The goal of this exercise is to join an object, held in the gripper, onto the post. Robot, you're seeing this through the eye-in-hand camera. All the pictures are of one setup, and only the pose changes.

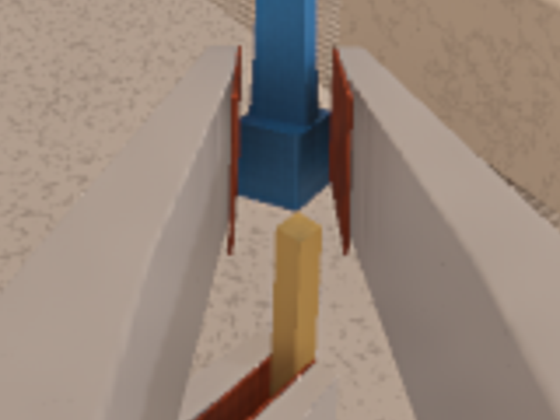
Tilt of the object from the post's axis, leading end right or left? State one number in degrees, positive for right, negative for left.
2
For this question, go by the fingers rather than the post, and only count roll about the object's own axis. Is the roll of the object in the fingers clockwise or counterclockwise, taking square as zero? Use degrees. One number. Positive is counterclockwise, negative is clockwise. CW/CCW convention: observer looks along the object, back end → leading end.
-30
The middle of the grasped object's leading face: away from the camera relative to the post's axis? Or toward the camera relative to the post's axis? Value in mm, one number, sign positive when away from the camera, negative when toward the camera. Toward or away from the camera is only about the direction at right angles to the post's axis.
-0.1
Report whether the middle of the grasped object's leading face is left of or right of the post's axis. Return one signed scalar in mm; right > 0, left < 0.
-2.9
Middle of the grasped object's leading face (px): [283, 189]
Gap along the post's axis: 7.5 mm

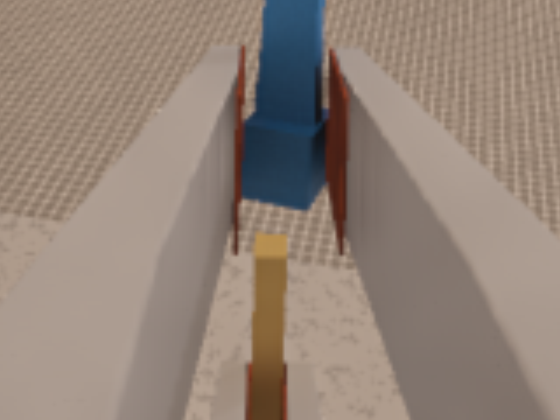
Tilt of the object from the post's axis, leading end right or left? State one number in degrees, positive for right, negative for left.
-1
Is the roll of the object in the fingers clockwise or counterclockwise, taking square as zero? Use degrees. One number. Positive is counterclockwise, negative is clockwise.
-20
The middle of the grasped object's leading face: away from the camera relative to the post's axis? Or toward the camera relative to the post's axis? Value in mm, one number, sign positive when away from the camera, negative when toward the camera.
-0.9
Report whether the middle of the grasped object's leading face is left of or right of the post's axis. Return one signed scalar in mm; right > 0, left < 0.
2.0
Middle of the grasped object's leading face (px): [284, 189]
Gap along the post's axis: 12.4 mm

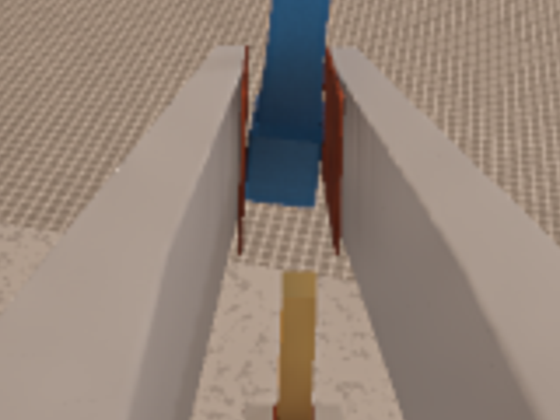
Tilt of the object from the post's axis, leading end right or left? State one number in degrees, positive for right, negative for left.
-3
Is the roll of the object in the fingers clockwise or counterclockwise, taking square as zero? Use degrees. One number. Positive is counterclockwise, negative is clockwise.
-5
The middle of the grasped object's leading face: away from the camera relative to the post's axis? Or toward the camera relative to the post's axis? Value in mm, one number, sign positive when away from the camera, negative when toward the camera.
10.5
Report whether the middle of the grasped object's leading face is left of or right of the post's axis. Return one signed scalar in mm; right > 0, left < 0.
-3.7
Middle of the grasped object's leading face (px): [281, 183]
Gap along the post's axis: 11.7 mm

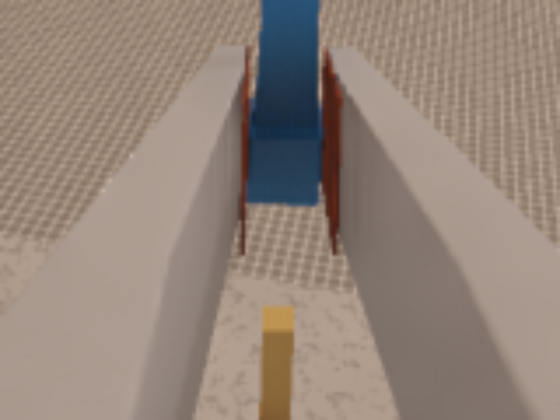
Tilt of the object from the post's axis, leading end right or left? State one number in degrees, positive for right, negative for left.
0
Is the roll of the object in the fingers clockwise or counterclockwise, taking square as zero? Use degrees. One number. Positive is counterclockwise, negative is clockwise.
0
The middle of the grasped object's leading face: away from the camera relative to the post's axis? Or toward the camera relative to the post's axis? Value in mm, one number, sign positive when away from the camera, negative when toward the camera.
0.0
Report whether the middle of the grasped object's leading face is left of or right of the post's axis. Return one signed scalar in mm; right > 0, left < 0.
0.0
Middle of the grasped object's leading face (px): [283, 183]
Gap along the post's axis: 29.3 mm
